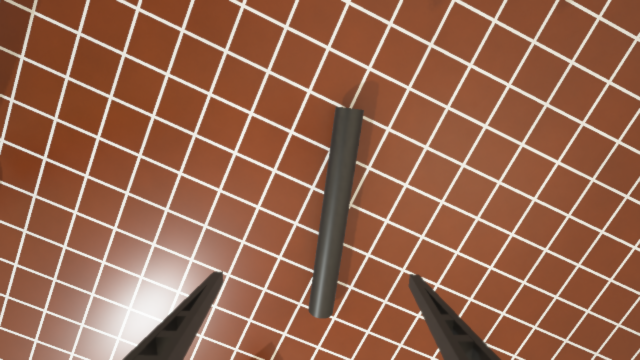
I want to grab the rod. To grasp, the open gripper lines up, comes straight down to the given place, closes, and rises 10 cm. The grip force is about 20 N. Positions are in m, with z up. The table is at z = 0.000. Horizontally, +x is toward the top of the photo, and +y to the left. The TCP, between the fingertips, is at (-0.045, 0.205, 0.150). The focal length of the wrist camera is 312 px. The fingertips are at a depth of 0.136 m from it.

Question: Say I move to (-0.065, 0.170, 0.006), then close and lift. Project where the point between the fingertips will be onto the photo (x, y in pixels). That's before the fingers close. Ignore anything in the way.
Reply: (357, 215)

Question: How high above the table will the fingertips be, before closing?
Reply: 0.006 m

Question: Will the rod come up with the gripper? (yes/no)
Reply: yes
